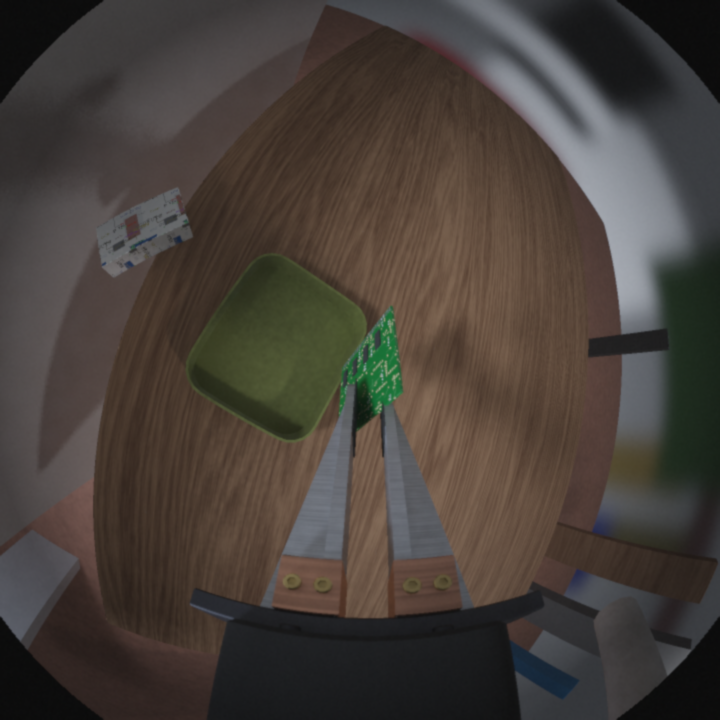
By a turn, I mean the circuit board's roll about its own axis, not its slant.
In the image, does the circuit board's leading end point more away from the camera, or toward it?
away
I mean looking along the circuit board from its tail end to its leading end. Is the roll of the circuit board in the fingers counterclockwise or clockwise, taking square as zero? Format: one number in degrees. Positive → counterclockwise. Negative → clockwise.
-30
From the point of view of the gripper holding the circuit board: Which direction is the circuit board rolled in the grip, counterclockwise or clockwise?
clockwise
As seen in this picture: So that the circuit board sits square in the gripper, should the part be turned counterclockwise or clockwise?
counterclockwise
